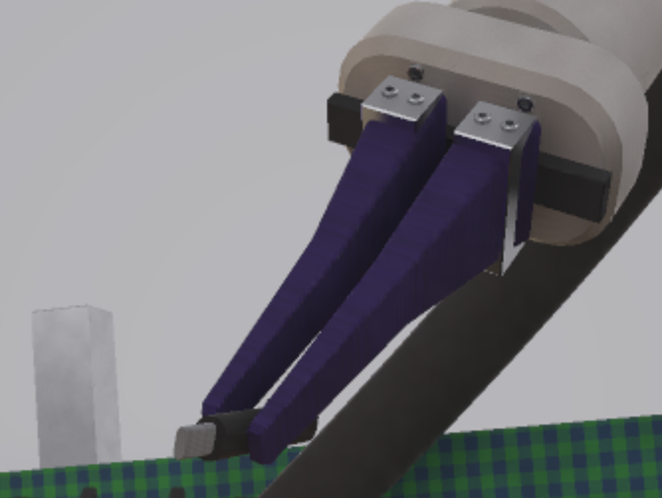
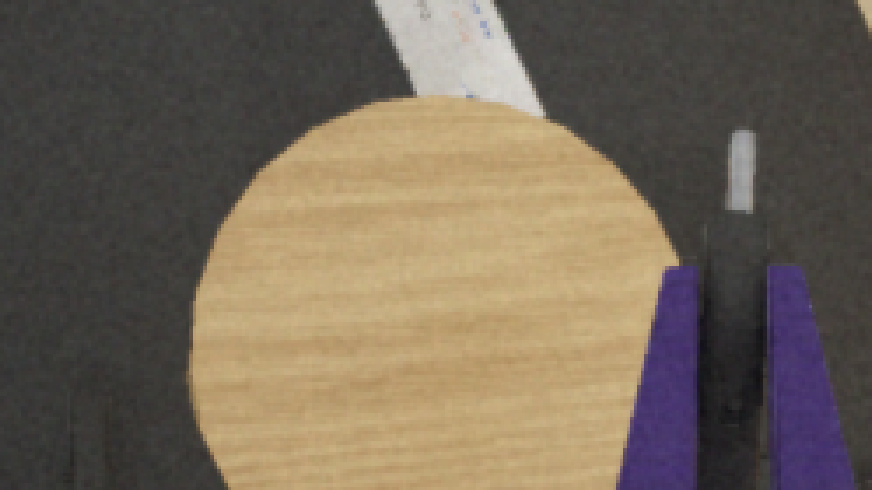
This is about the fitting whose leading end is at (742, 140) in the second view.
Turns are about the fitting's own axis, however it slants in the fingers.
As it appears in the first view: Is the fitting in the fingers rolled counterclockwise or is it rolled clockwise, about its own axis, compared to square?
Counterclockwise
